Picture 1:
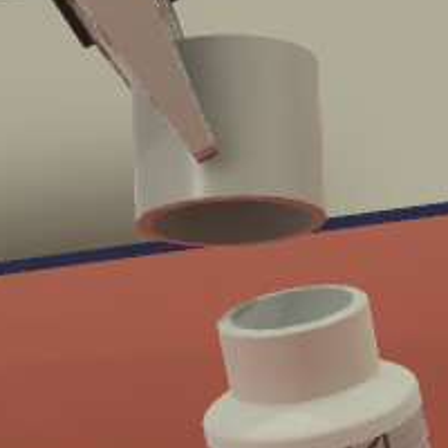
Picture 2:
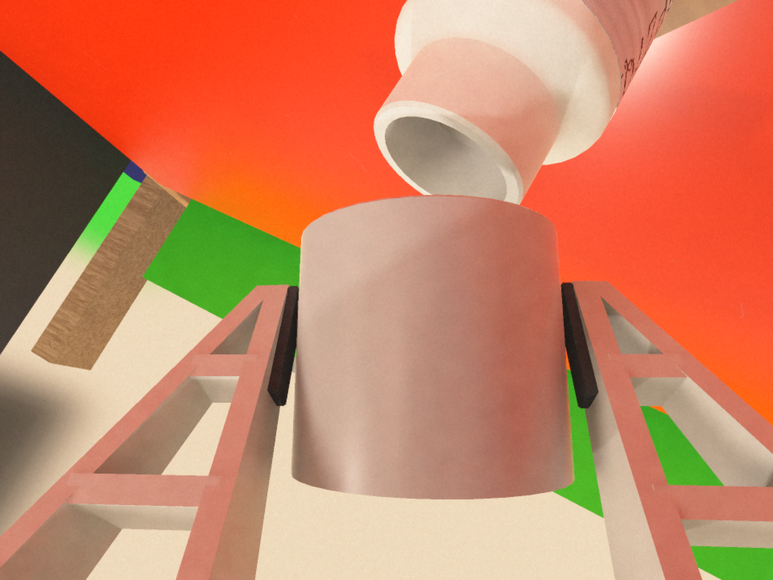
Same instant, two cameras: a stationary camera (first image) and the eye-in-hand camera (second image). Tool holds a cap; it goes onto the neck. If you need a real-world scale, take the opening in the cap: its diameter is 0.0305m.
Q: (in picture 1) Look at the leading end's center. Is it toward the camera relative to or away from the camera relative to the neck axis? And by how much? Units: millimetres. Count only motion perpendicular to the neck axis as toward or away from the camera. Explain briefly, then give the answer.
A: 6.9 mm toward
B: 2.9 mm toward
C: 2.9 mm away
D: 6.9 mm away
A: Picture 1: leading end at (231, 223), neck at (292, 308)
Picture 2: leading end at (426, 243), neck at (443, 167)
Let g be the gap along the axis, d the offset away from picture 1's camera, and s the offset to the right in picture 1
s ≈ -7.8 mm
In picture 1 it looks 17.9 mm out along the axis: 0.96 g + 0.28 d = 17.9
In picture 2 it looks 3.6 mm across the axis (right is positive): 0.93 d + 0.36 s = 3.6
Solving: g = 16.6 mm, d = 6.9 mm
Answer: D
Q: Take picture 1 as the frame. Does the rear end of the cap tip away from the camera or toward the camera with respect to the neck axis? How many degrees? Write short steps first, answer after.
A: If it were straight, the cap would be seen about 76° from end-on
It's seen about 105° from end-on
Its rear end leans 105 - 76 = 29° away from the camera, so its leading end points toward the camera
Answer: away, 29 deg
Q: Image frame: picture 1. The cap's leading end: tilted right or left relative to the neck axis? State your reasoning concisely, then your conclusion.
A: Leading end at (231, 223)
30 mm back along its center line: (225, 71)
If it were straight, that would be at (199, 67)
The difference has a component of 23.8 px right
At about 5.41 px/mm, that's 23.8 / 5.41 = 4.4 mm
Its rear end leans asin(4.4 / 30) = 8° that way, so its leading end points left
Answer: left
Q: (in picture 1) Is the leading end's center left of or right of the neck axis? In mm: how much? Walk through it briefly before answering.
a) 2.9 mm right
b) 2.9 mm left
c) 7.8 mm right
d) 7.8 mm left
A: Leading end at (231, 223), neck at (292, 308)
Gap along the axis ≈ 16.7 mm
Pushed straight on, it lands at (249, 306)
Its miss has a component of 41.6 px left
Scale that way ≈ 5.36 px/mm
Offset = 41.6 / 5.36 = 7.8 mm
Answer: d
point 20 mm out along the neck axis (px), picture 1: (271, 206)
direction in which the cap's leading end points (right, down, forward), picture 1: [0.08, 0.97, -0.23]
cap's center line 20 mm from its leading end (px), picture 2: (428, 385)
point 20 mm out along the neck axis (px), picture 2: (384, 263)
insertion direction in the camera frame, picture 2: [0.51, -0.83, 0.22]
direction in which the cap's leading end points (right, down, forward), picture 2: [0.01, -0.98, 0.21]
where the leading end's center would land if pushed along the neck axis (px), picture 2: (480, 153)
